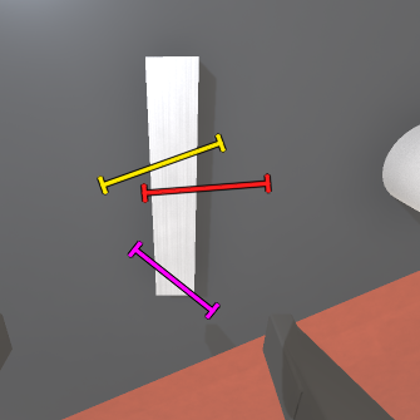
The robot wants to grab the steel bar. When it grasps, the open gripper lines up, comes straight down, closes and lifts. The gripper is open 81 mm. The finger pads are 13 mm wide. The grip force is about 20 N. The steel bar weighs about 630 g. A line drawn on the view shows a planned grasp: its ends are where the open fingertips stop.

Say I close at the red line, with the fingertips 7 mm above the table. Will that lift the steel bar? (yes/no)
yes
